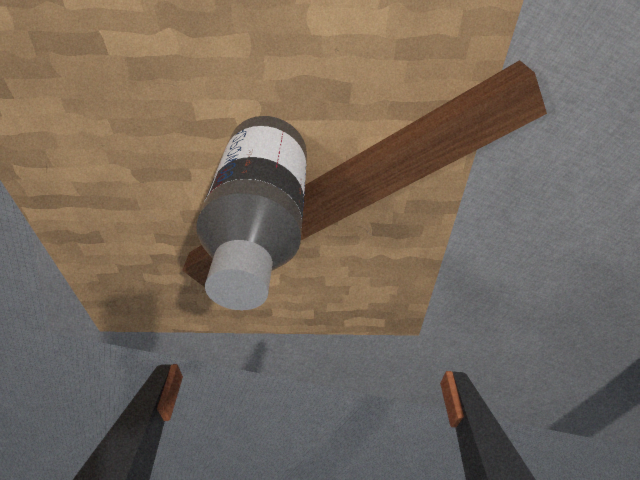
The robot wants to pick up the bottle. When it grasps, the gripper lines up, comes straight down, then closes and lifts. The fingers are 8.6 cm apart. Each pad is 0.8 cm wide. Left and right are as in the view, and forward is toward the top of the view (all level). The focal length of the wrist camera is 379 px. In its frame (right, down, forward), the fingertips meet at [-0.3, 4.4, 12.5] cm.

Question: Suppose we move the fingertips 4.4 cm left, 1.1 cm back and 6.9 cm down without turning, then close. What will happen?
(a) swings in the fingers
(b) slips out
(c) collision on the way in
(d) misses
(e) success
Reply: e
